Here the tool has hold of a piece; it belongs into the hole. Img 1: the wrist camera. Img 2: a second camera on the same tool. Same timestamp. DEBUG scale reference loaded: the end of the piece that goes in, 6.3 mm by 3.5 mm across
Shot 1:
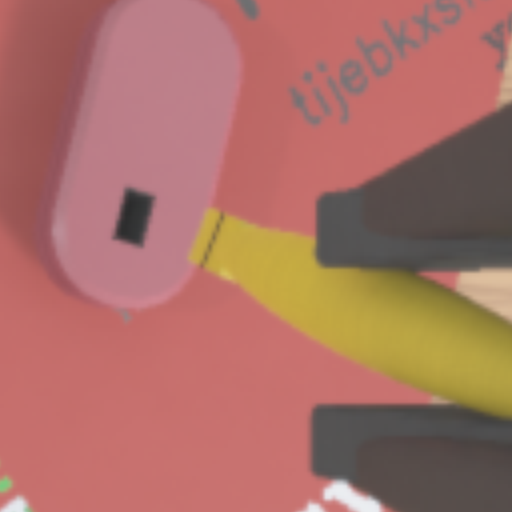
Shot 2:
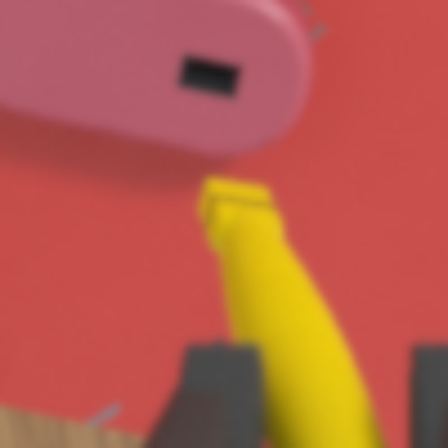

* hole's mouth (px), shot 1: (134, 217)
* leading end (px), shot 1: (210, 238)
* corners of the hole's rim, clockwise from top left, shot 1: (127, 188), (153, 197), (141, 245), (115, 237)
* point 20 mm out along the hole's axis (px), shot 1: (199, 206)
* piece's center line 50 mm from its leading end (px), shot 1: (447, 345)
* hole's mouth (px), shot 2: (209, 76)
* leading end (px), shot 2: (232, 197)
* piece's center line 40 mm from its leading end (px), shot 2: (315, 414)
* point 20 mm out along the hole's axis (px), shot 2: (195, 141)
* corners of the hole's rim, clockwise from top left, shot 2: (185, 55), (239, 67), (233, 97), (178, 85)
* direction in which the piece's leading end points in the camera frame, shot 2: [-0.22, -0.42, 0.88]
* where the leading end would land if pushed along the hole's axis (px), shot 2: (246, 96)
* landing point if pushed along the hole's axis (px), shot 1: (115, 249)

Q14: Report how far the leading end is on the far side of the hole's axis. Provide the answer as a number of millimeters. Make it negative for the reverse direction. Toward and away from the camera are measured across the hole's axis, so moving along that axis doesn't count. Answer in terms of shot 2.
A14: 2

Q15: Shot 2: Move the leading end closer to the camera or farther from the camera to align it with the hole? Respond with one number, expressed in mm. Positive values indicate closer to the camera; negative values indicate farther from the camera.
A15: 2

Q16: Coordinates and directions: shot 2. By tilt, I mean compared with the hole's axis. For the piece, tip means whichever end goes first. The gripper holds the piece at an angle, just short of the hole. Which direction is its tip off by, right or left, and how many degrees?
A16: Left, 13 degrees

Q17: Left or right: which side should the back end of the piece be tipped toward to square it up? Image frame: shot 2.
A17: Left

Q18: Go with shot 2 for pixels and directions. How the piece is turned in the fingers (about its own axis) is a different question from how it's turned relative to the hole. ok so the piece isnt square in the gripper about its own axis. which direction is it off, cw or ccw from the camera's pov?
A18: cw

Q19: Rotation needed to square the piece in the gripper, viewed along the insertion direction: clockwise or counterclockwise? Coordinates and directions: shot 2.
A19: Counterclockwise

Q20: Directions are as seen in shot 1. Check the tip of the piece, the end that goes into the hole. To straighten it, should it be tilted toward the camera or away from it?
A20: Toward the camera

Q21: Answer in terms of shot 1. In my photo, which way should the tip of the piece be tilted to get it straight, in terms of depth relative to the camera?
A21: Toward the camera
